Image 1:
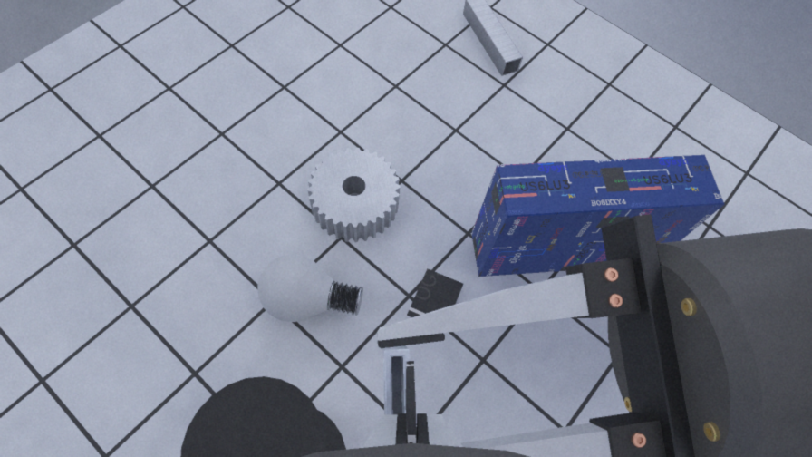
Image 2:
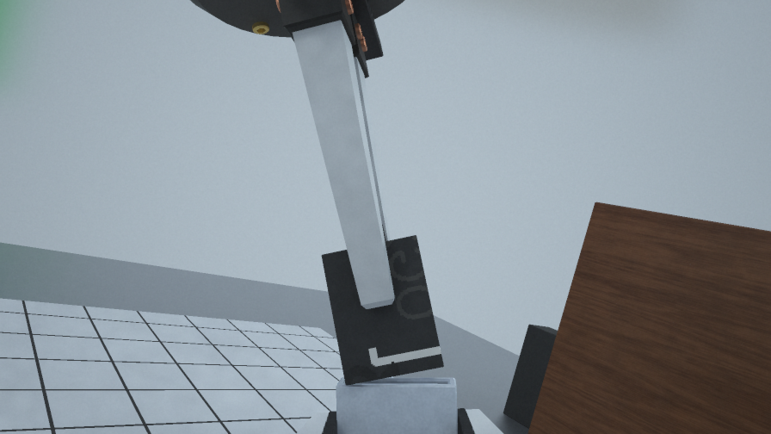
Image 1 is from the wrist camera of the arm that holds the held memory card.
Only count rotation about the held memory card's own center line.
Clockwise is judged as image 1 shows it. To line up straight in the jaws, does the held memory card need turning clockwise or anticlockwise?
Clockwise
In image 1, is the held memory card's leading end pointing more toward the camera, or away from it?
Away
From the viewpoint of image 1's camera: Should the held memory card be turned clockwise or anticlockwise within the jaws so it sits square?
Clockwise
